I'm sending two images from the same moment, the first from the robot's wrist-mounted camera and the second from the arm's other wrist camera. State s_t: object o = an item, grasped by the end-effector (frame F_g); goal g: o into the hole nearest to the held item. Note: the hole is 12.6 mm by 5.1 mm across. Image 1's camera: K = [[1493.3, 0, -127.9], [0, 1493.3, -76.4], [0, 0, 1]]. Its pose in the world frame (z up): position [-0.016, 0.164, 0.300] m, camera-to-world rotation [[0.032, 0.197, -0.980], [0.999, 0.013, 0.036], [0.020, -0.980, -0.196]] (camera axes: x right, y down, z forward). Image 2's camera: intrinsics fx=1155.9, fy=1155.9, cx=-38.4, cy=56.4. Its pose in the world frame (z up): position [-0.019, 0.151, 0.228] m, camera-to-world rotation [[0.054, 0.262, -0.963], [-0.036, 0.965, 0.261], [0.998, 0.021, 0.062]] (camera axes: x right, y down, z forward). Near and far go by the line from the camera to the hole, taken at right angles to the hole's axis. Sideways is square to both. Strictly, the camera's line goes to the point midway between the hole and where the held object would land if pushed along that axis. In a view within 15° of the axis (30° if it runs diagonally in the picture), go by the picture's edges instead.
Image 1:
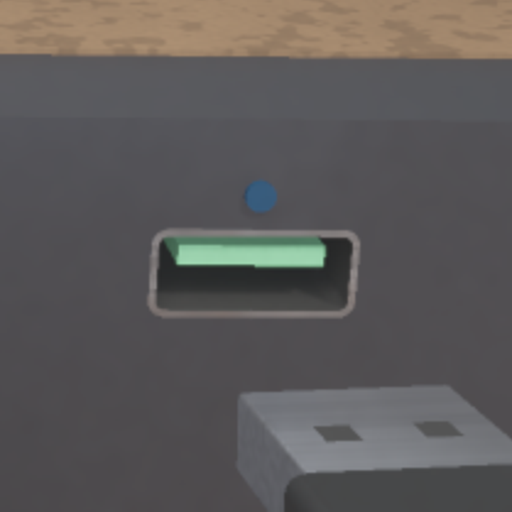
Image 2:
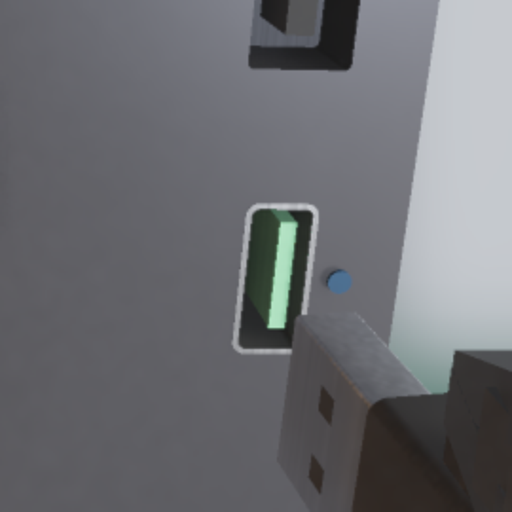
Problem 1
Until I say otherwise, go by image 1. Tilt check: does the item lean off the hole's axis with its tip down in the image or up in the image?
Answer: down
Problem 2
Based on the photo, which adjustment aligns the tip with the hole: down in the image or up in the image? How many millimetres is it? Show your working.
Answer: Tip at (342, 426), hole at (253, 273)
Gap along the axis ≈ 15.3 mm
Pushed straight in, it lands at (262, 302)
Its miss has a component of 29.2 px down in the image
Scale that way ≈ 14.38 px/mm
Offset = 29.2 / 14.38 = 2.0 mm
=> 2.0 mm up
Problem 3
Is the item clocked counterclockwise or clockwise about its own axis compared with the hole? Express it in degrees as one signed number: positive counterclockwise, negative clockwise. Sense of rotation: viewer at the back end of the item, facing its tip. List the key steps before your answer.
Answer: Across its tip, its midline runs from (236, 431) to (447, 422)
Matched to the hole, that would run from (236, 429) to (447, 424)
So it's rolled about 1° counterclockwise
=> 1
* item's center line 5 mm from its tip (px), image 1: (381, 467)
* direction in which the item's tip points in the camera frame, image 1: [-0.09, -0.09, 0.99]
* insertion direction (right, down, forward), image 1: [-0.03, -0.20, 0.98]
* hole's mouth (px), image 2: (274, 279)
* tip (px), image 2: (314, 386)
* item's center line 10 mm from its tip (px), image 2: (386, 480)
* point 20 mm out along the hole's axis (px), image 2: (370, 415)
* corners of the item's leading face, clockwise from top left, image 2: (294, 313), (355, 309), (333, 456), (274, 461)
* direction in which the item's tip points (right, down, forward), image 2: [-0.16, -0.31, 0.94]
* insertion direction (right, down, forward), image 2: [-0.05, -0.26, 0.96]
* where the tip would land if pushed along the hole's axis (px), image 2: (250, 287)
